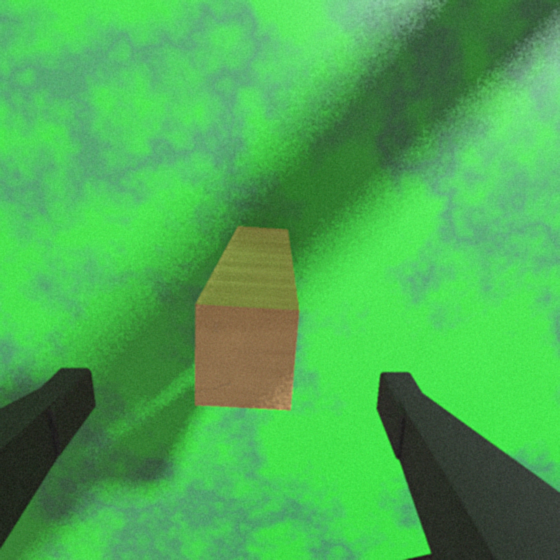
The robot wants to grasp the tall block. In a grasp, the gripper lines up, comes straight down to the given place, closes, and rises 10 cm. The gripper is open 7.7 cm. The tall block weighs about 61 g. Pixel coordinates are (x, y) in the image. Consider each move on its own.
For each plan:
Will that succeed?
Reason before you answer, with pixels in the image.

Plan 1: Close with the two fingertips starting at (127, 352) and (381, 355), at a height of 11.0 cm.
Way in: clear.
The fingers overlap it by 1.1 cm from their tips.
Width at the pads: 2.7 cm
Once gripped, the pads press on it head-on.
Weight: about 61 g
Center of mass: (256, 289), 0.4 cm horizontally from the middle of where it's gripped
The pads can hold that.
Answer: Yes

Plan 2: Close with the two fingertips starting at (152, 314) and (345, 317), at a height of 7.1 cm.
Way in: clear.
The fingers overlap it by 5.0 cm from their tips.
Width at the pads: 2.7 cm
Once gripped, the pads press on it head-on.
Weight: about 61 g
Center of mass: (256, 289), 0.8 cm horizontally from the middle of where it's gripped
The pads can hold that.
Answer: Yes

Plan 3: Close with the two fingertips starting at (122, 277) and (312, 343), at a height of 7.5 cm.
Way in: clear.
The fingers overlap it by 4.7 cm from their tips.
Width at the pads: 3.3 cm
Once gripped, the pads press on it head-on.
Weight: about 61 g
Center of mass: (256, 289), 1.0 cm horizontally from the middle of where it's gripped
The pads can hold that.
Answer: Yes

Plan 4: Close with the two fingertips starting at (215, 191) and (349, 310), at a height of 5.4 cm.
Way in: clear.
The fingers overlap it by 6.7 cm from their tips.
They meet a corner or a slope.
That's too steep for friction to hold.
Answer: No

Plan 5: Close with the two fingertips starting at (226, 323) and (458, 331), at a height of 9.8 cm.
Way in: a finger hits the tall block at (195, 374).
Answer: No

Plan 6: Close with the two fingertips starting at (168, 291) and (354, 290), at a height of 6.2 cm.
Way in: clear.
The fingers overlap it by 5.9 cm from their tips.
Width at the pads: 2.7 cm
Once gripped, the pads press on it head-on.
Weight: about 61 g
Center of mass: (256, 289), 0.0 cm horizontally from the middle of where it's gripped
The pads can hold that.
Answer: Yes
